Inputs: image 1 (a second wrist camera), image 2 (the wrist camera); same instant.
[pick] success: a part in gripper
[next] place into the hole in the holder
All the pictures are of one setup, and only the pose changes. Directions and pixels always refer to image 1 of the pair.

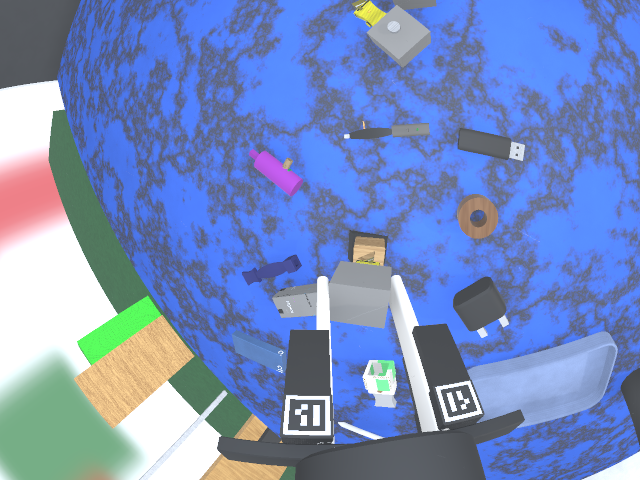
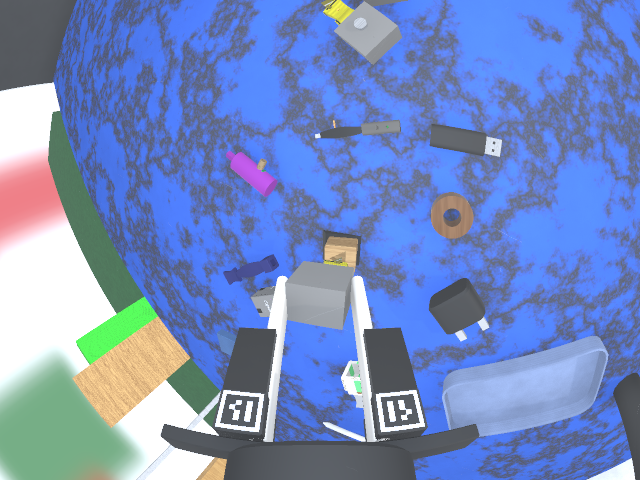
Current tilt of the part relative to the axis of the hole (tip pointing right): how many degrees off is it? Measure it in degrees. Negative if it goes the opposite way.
4

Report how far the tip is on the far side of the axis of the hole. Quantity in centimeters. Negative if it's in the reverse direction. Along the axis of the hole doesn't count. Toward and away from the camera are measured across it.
-0.51

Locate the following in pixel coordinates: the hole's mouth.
(368, 259)

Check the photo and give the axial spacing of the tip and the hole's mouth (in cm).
1.73 cm

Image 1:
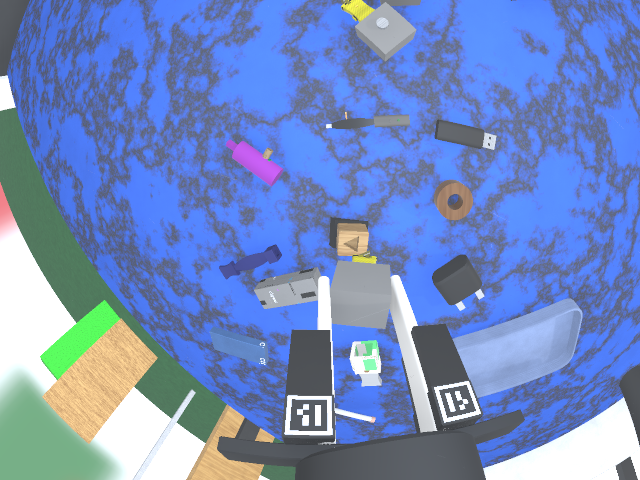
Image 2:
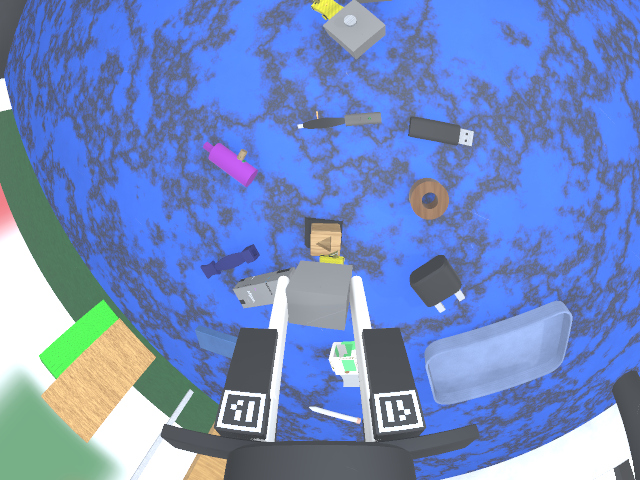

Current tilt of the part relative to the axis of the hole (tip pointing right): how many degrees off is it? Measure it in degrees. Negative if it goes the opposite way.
11

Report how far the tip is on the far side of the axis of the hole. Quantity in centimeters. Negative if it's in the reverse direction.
-0.30

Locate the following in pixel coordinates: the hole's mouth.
(353, 244)

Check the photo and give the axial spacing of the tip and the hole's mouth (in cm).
3.02 cm

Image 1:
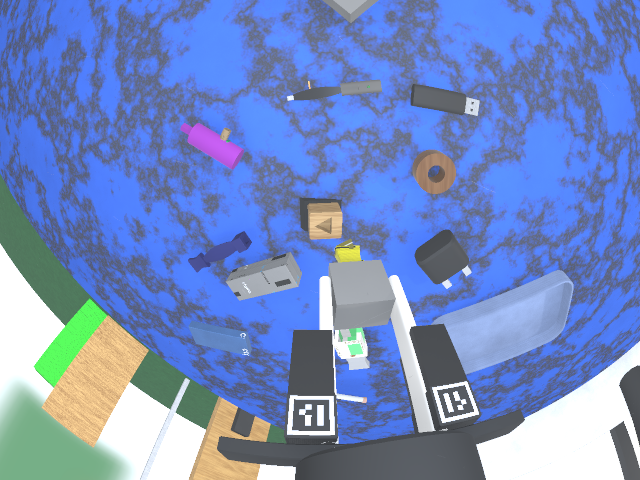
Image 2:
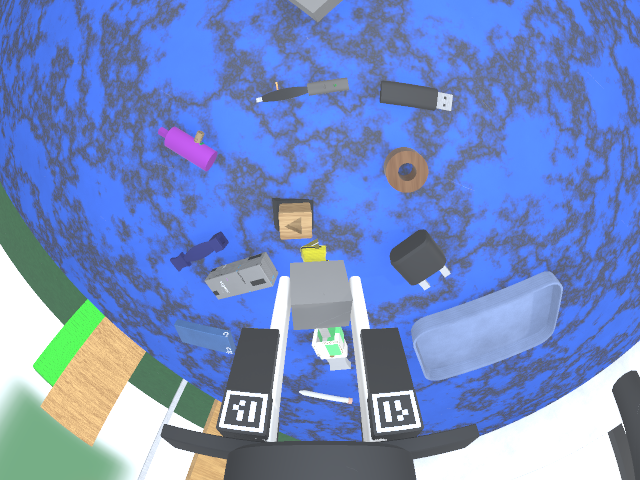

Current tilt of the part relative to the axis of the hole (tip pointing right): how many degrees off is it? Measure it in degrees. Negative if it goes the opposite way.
2

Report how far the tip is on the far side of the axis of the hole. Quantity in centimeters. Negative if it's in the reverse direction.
0.75

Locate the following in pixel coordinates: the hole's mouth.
(325, 226)

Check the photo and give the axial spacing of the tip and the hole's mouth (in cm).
2.09 cm
